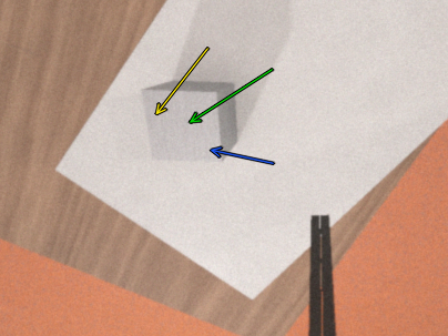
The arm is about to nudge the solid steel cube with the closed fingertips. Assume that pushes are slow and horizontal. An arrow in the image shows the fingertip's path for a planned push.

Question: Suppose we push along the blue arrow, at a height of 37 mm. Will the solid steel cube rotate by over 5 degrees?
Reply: Yes
